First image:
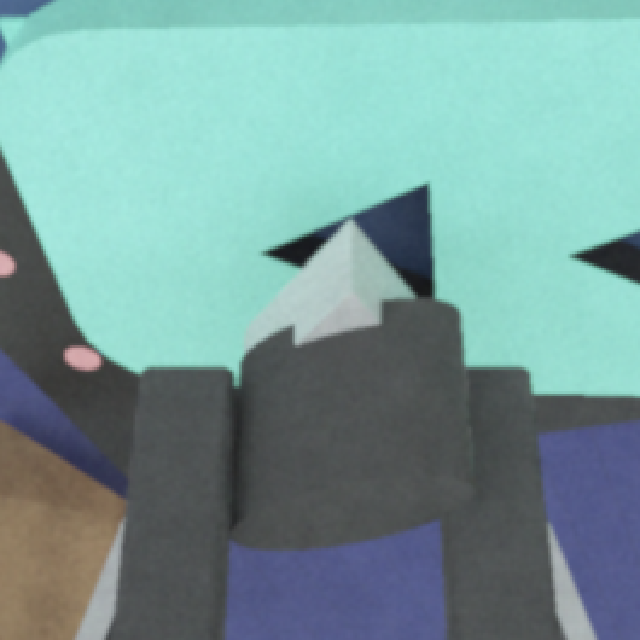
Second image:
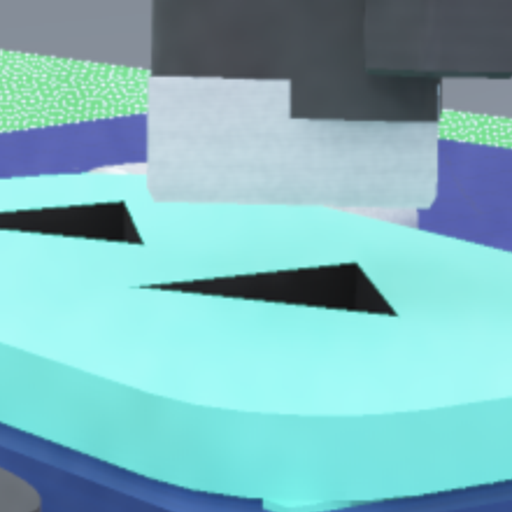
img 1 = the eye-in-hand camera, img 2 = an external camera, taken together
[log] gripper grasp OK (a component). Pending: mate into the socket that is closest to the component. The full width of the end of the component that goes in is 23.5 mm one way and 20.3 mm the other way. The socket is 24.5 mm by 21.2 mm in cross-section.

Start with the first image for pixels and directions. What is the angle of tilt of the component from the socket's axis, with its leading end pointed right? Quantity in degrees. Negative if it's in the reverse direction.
-6
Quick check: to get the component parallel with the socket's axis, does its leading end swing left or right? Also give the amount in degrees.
6 degrees right
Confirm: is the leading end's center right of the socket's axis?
No
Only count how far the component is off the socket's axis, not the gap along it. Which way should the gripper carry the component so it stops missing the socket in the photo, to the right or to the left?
It should carry it to the right.
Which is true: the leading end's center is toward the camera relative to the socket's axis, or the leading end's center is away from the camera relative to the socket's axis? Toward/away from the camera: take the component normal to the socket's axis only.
Toward
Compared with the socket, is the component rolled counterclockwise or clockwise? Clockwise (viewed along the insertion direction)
Counterclockwise
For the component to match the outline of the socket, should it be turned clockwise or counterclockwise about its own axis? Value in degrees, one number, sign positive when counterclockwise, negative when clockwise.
-23
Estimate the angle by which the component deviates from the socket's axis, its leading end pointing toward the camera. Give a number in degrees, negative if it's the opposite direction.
3
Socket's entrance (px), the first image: (374,254)
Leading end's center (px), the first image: (346,292)
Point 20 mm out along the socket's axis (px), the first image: (359,392)
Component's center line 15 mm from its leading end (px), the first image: (347,405)
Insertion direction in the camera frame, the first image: [0.10, -0.77, 0.62]
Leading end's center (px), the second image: (291,201)
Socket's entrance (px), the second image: (295,287)
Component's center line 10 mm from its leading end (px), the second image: (293,79)
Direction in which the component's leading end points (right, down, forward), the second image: [-0.03, 0.98, 0.18]
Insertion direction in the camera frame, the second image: [-0.04, 0.96, 0.29]
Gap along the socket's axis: 8 mm
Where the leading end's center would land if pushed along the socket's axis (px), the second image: (289,295)
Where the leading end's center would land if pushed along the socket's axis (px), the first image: (352,240)
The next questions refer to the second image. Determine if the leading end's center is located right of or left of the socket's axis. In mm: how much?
1 mm left
